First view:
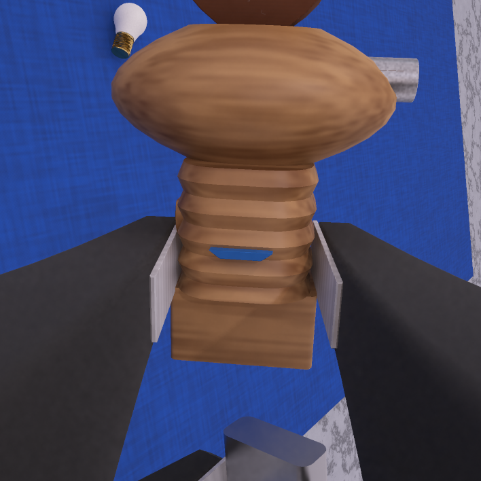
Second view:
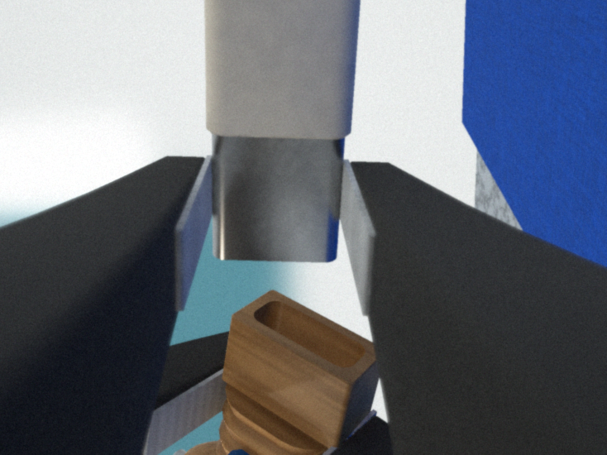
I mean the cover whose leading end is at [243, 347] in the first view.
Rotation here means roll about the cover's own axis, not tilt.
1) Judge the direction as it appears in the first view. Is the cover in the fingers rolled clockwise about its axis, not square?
yes

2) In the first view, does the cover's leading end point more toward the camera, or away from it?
away

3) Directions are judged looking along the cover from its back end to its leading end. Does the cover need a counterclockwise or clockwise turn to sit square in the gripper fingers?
counterclockwise
